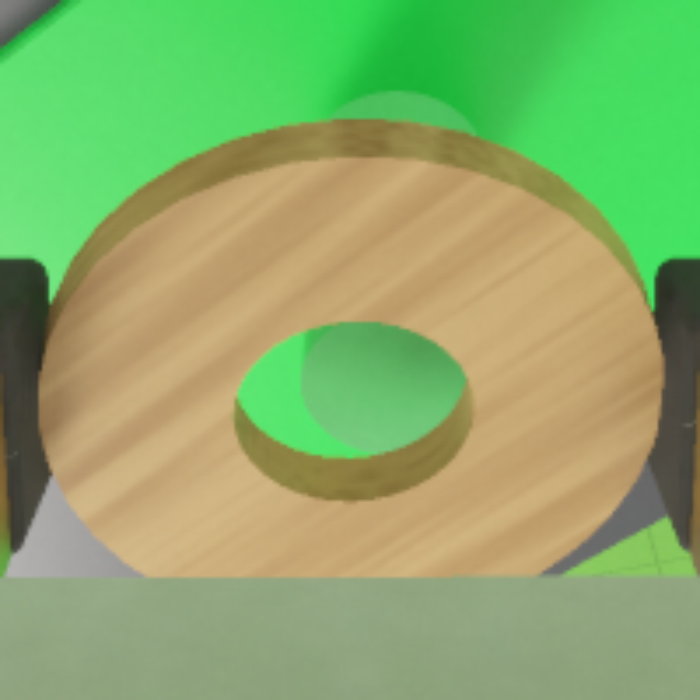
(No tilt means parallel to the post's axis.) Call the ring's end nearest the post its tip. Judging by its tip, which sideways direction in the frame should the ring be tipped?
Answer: Right
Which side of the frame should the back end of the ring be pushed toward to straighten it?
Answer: Left
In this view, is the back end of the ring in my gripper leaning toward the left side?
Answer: No
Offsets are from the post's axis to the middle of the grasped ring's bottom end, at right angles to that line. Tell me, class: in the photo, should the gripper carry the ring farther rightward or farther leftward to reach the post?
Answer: It should carry it farther rightward.
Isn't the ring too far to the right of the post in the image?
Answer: No
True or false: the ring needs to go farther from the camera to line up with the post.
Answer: True
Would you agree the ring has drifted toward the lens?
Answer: Yes
